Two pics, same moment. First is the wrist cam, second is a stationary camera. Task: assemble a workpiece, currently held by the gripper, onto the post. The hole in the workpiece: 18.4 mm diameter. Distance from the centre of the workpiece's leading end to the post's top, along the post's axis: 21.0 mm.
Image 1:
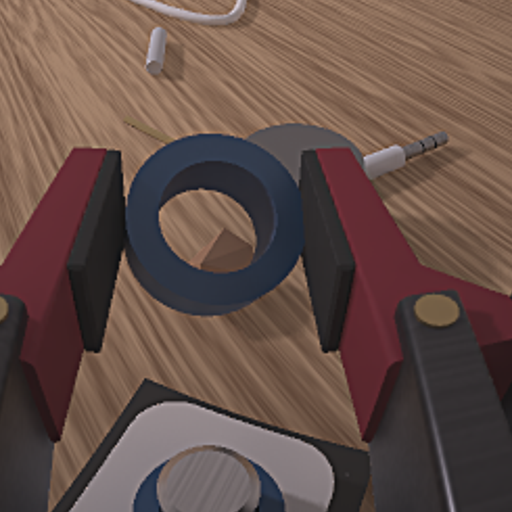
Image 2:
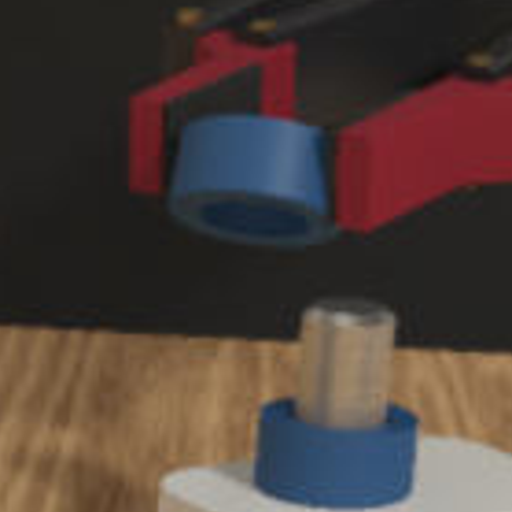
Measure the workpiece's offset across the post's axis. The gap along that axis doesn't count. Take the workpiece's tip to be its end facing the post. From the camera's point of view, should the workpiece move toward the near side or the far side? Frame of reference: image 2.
Toward the far side.
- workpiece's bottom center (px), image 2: (254, 219)
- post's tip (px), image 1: (208, 485)
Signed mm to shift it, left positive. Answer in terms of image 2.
-17.5 mm
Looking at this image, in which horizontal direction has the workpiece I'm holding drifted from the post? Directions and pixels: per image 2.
To the left.
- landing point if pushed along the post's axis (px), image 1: (205, 307)
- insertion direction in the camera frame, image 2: [-0.11, 0.99, 0.06]
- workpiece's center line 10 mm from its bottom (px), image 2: (264, 162)
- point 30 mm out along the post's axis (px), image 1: (207, 413)
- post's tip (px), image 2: (350, 306)
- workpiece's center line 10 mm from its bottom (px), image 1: (215, 220)
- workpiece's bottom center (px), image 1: (204, 237)
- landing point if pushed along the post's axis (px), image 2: (243, 344)
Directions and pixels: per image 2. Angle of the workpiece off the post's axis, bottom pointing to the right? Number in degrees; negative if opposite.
-3
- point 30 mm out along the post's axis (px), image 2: (365, 139)
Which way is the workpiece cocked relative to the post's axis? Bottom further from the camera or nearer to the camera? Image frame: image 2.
nearer
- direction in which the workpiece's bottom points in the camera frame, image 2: [-0.07, 0.90, -0.43]
